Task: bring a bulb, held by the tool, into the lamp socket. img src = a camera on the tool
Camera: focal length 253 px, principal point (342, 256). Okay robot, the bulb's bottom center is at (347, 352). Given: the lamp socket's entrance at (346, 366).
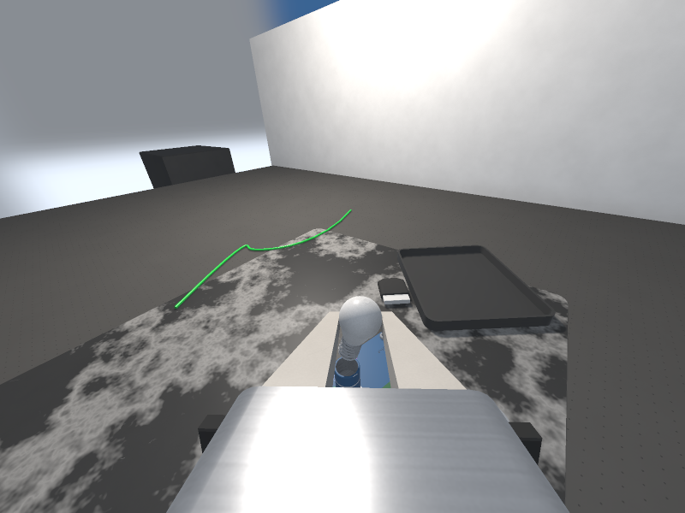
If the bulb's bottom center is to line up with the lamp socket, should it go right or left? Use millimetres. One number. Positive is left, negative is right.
1
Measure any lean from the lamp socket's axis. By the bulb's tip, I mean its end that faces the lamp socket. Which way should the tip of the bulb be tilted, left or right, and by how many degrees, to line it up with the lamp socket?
Right, 17 degrees
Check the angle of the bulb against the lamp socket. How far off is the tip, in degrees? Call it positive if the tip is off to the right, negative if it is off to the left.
-17°
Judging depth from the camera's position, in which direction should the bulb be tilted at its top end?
Toward the camera's position
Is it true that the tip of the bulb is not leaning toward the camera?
No
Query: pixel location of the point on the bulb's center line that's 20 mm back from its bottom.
(355, 330)
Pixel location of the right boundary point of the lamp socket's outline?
(358, 365)
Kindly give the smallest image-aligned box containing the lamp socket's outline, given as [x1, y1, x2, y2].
[335, 356, 358, 376]
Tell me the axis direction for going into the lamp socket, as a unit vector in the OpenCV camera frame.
[0.05, 0.87, 0.49]
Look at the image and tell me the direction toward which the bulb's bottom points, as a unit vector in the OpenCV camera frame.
[-0.24, 0.86, 0.44]
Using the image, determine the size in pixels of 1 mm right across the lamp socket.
1.5
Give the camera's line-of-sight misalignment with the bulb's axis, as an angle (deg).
45
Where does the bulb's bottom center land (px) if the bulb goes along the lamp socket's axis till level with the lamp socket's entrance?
(348, 362)
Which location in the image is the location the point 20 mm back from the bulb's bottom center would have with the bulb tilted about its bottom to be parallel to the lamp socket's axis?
(346, 330)
